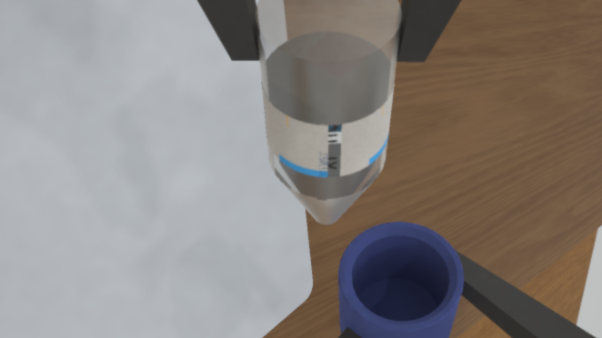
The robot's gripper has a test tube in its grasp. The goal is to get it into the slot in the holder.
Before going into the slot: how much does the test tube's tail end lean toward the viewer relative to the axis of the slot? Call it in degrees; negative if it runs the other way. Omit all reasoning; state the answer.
-3

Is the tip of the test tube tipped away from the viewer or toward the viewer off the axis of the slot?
toward

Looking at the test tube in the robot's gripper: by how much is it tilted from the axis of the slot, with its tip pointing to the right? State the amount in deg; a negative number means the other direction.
-2

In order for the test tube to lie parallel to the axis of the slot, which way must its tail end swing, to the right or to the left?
left

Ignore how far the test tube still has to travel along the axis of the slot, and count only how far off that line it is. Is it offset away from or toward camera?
Away

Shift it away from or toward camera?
Toward

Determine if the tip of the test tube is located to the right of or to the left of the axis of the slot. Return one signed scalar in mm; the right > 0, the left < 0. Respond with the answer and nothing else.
-20.8

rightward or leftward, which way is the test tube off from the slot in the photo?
leftward
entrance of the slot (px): (400, 273)
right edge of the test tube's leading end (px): (339, 214)
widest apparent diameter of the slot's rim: 99 px
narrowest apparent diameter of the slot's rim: 85 px
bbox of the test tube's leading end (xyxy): [313, 203, 339, 224]
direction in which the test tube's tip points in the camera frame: [0.00, 0.55, 0.83]
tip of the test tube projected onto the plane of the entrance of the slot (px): (328, 259)
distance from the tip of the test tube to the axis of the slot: 21.2 mm
